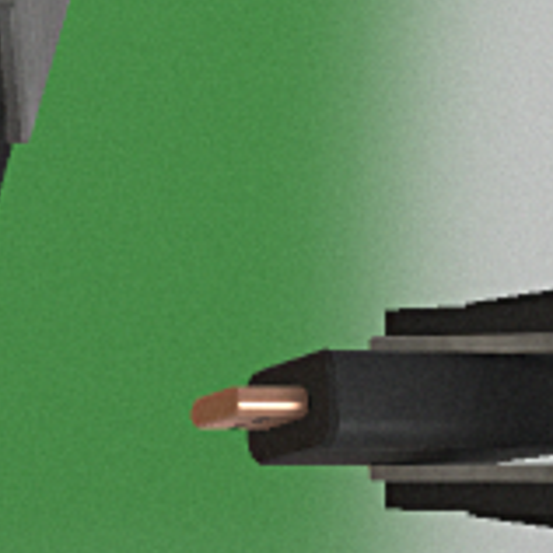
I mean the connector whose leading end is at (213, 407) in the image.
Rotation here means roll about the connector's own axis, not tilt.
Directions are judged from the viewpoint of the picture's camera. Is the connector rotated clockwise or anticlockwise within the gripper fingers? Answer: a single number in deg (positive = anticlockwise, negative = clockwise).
+8
